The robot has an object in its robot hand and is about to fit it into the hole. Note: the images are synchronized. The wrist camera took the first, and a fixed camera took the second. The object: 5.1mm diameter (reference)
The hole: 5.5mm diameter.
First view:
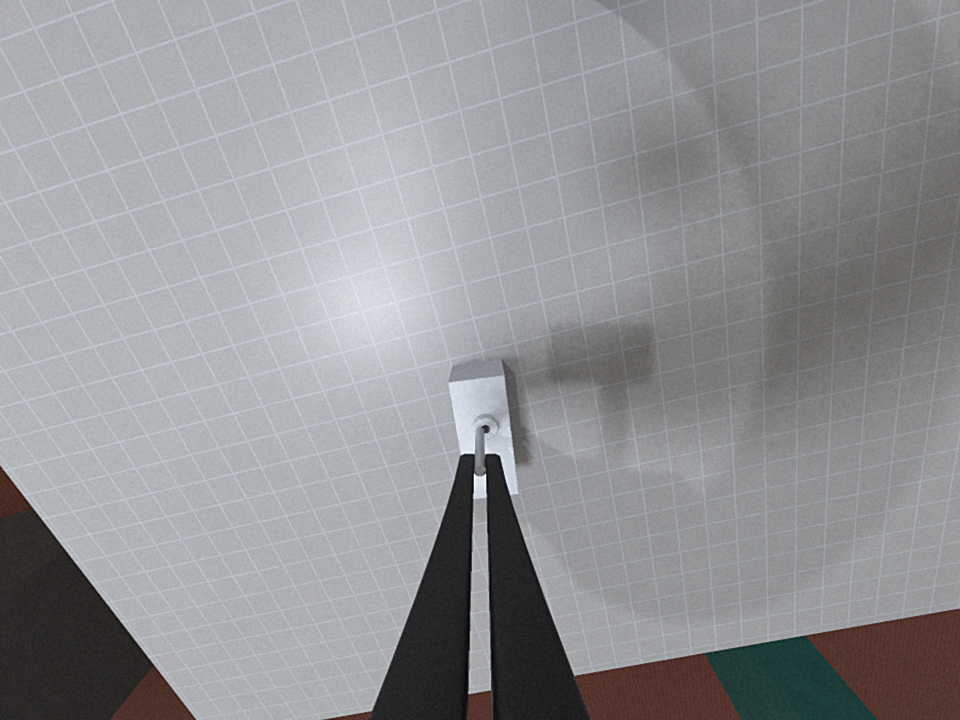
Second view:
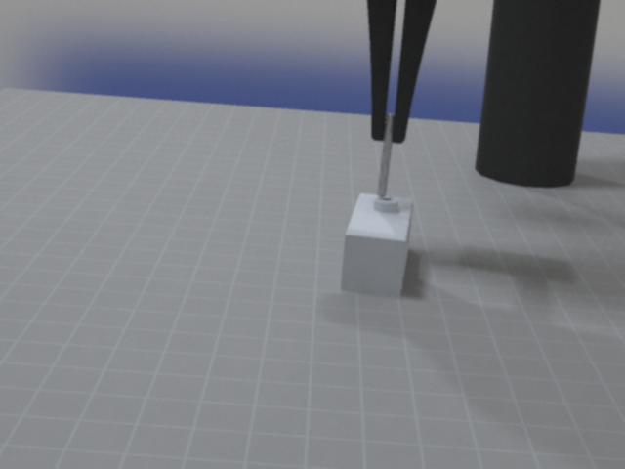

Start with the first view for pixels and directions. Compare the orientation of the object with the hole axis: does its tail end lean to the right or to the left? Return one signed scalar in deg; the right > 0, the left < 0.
0

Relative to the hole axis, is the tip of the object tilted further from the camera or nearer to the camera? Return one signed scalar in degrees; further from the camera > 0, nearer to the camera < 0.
+7

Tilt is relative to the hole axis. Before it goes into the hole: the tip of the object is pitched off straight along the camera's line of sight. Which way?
Away from the lens

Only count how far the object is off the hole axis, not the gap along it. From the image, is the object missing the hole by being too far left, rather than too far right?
Yes

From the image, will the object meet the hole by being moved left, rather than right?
No
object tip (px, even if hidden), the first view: (479, 430)
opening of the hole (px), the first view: (485, 429)
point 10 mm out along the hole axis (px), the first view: (485, 438)
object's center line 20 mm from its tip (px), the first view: (479, 445)
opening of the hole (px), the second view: (386, 199)
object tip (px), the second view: (381, 196)
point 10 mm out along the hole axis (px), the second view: (388, 182)
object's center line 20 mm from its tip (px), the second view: (385, 161)
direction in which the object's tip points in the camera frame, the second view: [-0.11, 0.97, 0.21]
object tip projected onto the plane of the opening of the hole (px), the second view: (381, 198)
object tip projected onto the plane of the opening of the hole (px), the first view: (479, 429)

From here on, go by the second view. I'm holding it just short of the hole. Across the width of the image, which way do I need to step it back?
To the right.

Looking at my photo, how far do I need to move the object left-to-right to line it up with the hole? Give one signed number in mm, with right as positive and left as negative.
+3.2 mm
